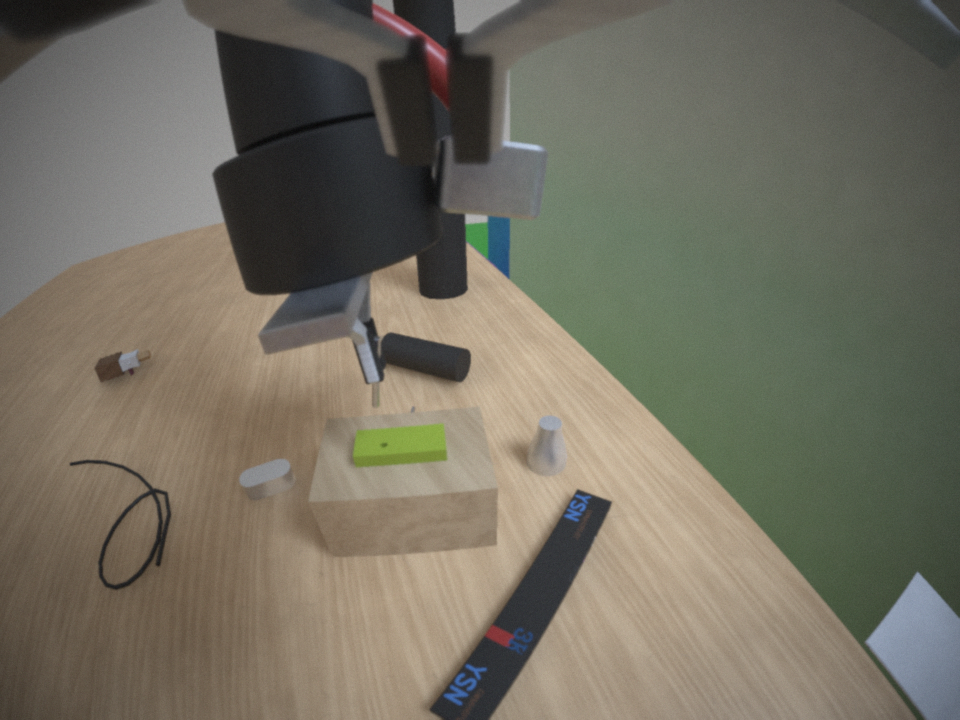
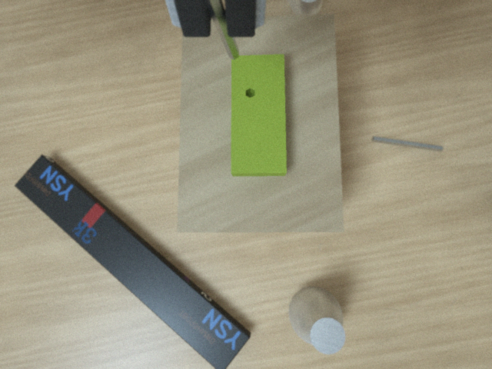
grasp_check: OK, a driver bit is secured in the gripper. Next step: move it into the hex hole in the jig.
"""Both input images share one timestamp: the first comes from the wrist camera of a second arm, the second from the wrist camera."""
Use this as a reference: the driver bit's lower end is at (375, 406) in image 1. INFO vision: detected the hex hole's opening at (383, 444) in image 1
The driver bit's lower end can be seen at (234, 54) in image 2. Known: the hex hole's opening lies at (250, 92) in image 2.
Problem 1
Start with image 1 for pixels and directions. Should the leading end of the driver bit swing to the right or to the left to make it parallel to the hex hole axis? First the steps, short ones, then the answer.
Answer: Leading end at (375, 406)
30 mm back along its center line: (376, 346)
If it were straight, that would be at (364, 343)
The difference has a component of 11.3 px to the right
At about 2.57 px/mm, that's 11.3 / 2.57 = 4.4 mm
Its tail end leans asin(4.4 / 30) = 8° that way, so its leading end points to the left
=> Right
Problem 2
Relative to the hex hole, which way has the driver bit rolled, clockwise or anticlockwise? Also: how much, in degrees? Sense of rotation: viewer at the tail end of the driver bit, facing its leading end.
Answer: Unclear from this view: somewhere between 4° clockwise and 24° anticlockwise. I'd look again from closer, or from another side.
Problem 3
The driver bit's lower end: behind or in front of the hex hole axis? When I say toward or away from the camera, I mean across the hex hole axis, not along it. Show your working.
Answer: Image 1: leading end at (375, 406), hex hole at (383, 444)
Image 2: leading end at (234, 54), hex hole at (250, 92)
Let g be the gap along the axis, d the offset away from image 1's camera, and s the offset to the right in image 1
s ≈ -0.2 mm
In image 1 it looks 16.8 mm out along the axis: 0.76 g + 0.65 d = 16.8
In image 2 it looks -3.4 mm across the axis (right is positive): 0.99 d + 0.1 s = -3.4
Solving: g = 25.0 mm, d = -3.4 mm
=> In front
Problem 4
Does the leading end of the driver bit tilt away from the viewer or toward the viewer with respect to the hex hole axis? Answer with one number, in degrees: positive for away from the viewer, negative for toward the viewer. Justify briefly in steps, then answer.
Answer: Leading end at (375, 406)
30 mm back along its center line: (376, 346)
If it were straight, that would be at (364, 343)
The difference has a component of 3.3 px toward the viewer
At about 1.2 px/mm, that's 3.3 / 1.2 = 2.8 mm
Its tail end leans asin(2.8 / 30) = 5° that way, so its leading end points away from the viewer
=> 5
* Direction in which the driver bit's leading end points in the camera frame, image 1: [-0.15, 0.83, 0.54]
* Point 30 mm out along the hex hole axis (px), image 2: (245, 42)
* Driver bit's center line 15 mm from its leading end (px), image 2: (223, 28)
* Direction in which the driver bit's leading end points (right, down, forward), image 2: [0.12, -0.03, 0.99]
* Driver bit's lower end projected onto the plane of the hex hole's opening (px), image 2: (240, 93)
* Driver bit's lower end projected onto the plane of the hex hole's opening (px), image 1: (384, 449)
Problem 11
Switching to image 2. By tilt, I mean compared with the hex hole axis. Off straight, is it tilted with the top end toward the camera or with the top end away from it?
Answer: Top toward
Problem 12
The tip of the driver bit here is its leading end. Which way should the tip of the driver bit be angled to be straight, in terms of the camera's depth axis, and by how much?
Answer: Toward the camera, 9°
